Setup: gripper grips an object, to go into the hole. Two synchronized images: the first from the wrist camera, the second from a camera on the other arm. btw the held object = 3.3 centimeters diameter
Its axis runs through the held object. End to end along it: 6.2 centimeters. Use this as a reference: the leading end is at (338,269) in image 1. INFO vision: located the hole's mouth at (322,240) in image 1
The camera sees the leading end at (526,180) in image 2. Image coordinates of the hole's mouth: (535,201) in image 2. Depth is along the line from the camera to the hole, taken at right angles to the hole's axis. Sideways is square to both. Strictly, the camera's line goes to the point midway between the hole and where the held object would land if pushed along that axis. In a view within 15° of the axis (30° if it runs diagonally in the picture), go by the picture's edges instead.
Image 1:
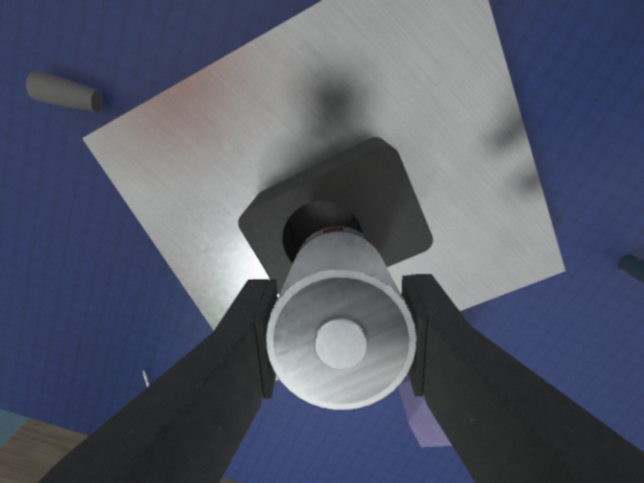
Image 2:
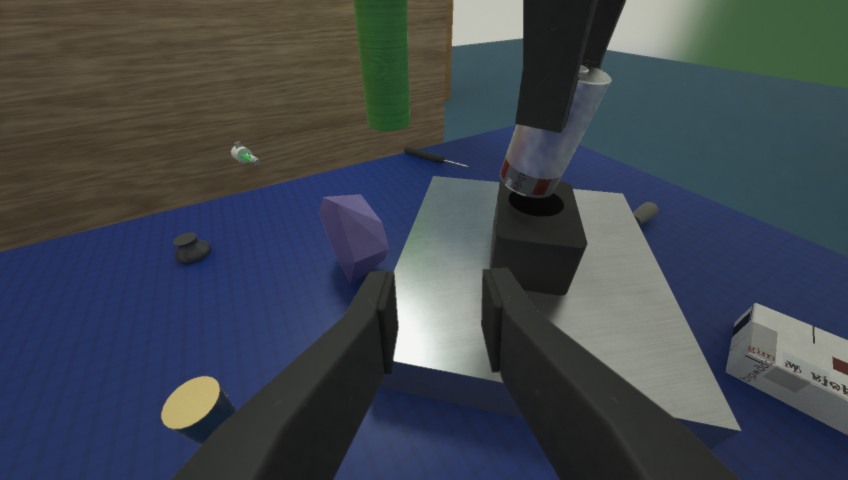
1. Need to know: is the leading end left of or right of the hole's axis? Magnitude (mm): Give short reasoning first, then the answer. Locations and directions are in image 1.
Leading end at (338,269), hole at (322,240)
Gap along the axis ≈ 14.9 mm
Pushed straight in, it lands at (337,254)
Its miss has a component of 15.5 px right
Scale that way ≈ 2.41 px/mm
Offset = 15.5 / 2.41 = 6.4 mm
Answer: Right, 6.4 mm

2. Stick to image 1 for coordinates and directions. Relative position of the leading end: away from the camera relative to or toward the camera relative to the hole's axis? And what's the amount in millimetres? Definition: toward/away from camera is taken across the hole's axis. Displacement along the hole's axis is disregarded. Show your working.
Image 1: leading end at (338,269), hole at (322,240)
Image 2: leading end at (526,180), hole at (535,201)
Let g be the gap along the axis, d the offset away from image 1's camera, and s the offset to the right in image 1
s ≈ 6.4 mm
In image 1 it looks 10.6 mm out along the axis: 0.35 g + 0.93 d - 0.06 s = 10.6
In image 2 it looks 10.5 mm out along the axis: 0.86 g + 0.15 d - 0.49 s = 10.5
Solving: g = 14.8 mm, d = 6.3 mm
Answer: Away, 6.3 mm

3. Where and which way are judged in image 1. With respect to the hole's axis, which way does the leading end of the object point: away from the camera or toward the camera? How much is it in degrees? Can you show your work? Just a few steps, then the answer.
Leading end at (338,269)
50 mm back along its center line: (340,322)
If it were straight, that would be at (341,353)
The difference has a component of 28.9 px toward the camera
At about 3.36 px/mm, that's 28.9 / 3.36 = 8.6 mm
Its back end leans asin(8.6 / 50) = 10° that way, so its leading end points away from the camera
Answer: Away, 10°

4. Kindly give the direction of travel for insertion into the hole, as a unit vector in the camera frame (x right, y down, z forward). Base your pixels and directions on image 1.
[0.03, -0.36, 0.93]

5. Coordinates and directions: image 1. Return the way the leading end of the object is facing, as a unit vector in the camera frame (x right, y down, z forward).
[0.03, -0.19, 0.98]

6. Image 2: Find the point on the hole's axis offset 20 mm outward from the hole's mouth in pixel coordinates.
(543,172)

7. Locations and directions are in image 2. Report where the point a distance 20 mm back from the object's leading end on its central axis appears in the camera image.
(539,150)

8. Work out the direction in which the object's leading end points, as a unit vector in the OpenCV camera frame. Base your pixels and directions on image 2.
[-0.12, 0.70, 0.71]

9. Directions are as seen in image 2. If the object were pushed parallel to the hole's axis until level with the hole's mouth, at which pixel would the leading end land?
(522,202)

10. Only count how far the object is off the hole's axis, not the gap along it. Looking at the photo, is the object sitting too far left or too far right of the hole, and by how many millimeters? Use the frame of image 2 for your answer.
Too far left, 7.8 mm

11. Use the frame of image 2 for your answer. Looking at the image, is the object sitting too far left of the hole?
Yes
